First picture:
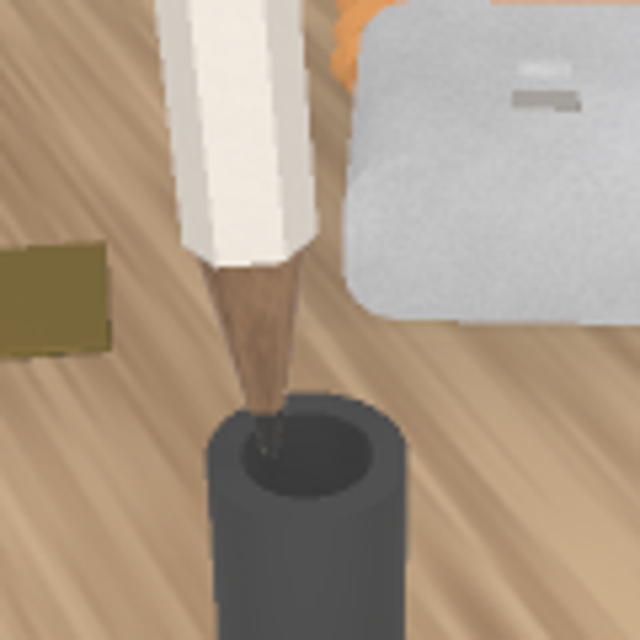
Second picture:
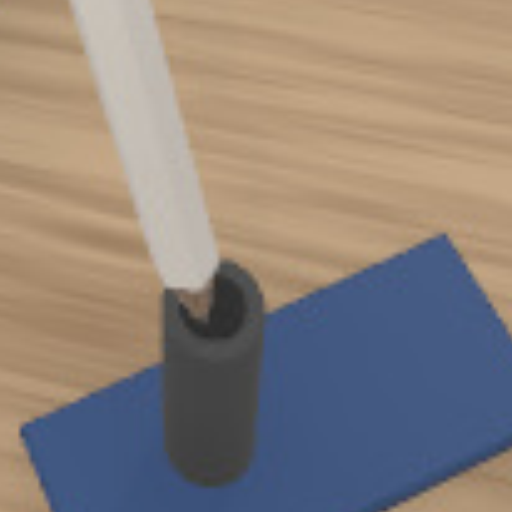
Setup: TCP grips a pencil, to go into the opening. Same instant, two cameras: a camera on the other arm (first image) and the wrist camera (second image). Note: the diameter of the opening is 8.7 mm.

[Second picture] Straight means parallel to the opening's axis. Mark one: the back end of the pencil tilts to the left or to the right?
left
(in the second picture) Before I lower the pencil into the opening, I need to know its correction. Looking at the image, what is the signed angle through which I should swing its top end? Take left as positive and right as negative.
-9°
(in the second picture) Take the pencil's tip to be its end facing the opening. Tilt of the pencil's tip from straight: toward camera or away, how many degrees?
Toward, 2°
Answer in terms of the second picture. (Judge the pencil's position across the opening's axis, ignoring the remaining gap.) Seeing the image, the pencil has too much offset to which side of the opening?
The left
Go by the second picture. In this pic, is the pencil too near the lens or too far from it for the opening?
Too near
